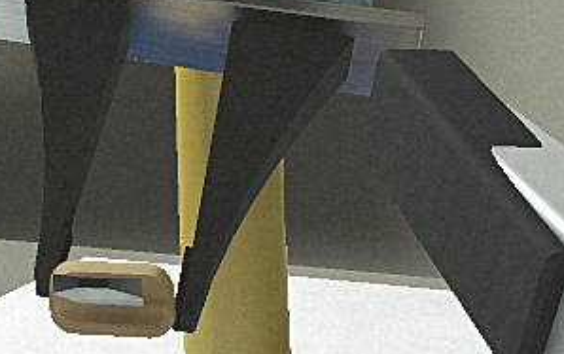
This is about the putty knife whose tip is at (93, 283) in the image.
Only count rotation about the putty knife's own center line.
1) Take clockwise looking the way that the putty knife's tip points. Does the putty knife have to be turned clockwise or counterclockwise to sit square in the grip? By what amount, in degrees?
Counterclockwise, 10.3 degrees

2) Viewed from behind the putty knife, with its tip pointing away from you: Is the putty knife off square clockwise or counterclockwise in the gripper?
Clockwise

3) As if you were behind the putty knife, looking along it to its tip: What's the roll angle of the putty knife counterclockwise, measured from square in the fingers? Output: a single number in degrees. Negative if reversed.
-10.3

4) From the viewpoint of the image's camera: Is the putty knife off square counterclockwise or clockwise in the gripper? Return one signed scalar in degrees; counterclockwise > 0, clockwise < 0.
10.3
